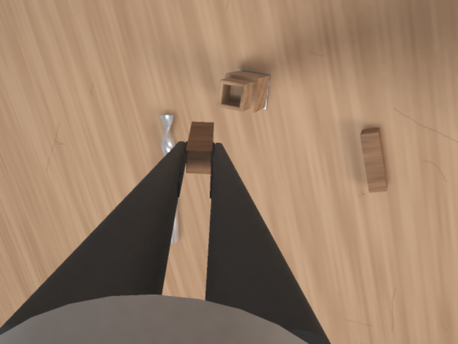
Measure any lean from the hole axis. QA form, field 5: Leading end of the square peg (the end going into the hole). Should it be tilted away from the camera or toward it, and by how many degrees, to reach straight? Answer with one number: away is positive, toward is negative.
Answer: -16°
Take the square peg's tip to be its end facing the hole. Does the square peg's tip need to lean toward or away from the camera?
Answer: It needs to lean toward the camera.
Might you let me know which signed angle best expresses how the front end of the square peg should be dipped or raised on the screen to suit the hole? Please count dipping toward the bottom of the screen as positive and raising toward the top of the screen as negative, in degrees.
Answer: +15°
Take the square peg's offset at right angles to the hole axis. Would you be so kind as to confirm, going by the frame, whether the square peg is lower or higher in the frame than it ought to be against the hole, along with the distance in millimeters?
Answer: Lower, 10.4 mm
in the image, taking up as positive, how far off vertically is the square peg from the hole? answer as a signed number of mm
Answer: -10.4 mm
